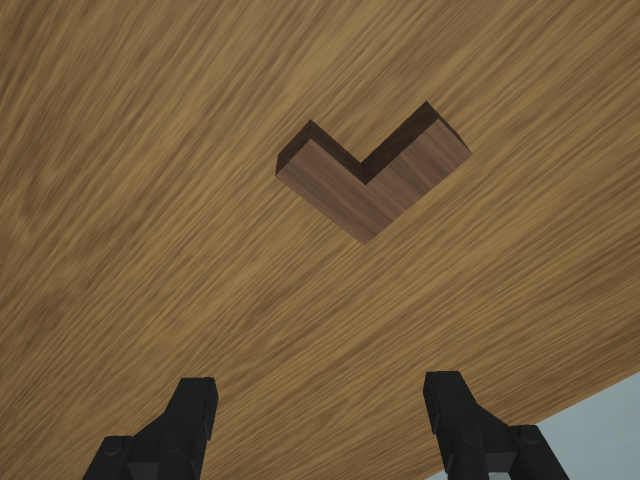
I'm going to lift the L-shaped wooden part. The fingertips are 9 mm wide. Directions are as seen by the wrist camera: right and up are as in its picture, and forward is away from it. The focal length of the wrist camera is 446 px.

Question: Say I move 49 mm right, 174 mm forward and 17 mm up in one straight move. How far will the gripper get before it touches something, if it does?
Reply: All the way
